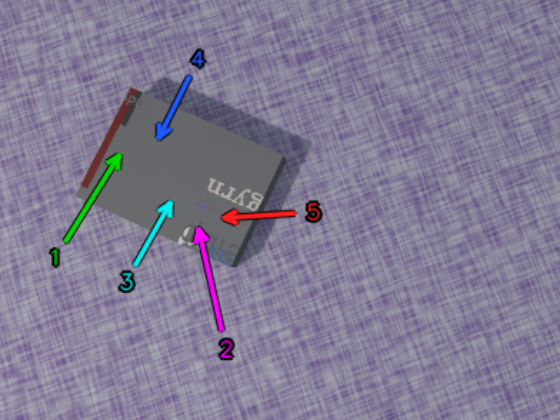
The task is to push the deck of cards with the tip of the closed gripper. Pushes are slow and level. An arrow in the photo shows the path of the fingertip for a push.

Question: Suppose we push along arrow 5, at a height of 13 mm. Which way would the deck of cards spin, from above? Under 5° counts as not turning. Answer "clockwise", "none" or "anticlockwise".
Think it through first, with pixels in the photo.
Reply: The push goes from [293, 213] to [224, 217].
In the photo, it goes mostly left.
The center of mass is at [183, 177].
The push's line passes below the center of mass.
Pushing left, below the center of mass, turns it clockwise.
Answer: clockwise
